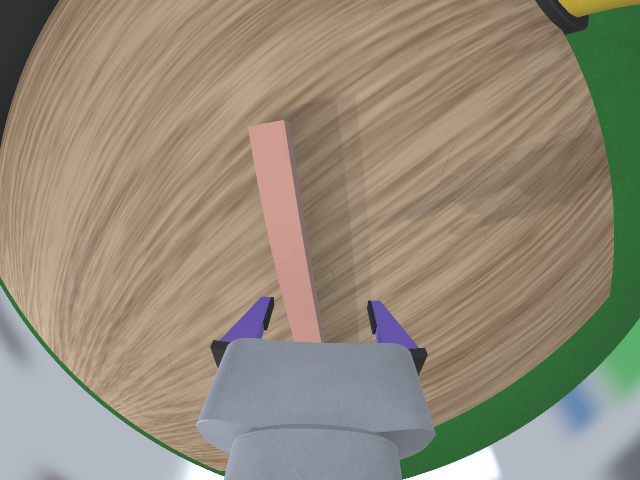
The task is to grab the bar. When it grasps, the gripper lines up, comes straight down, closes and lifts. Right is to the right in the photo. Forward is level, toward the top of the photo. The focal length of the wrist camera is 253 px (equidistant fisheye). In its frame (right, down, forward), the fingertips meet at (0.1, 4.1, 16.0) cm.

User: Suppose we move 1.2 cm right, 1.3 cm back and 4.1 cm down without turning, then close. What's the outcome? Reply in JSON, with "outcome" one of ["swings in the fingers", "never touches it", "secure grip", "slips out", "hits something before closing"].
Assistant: {"outcome": "hits something before closing"}
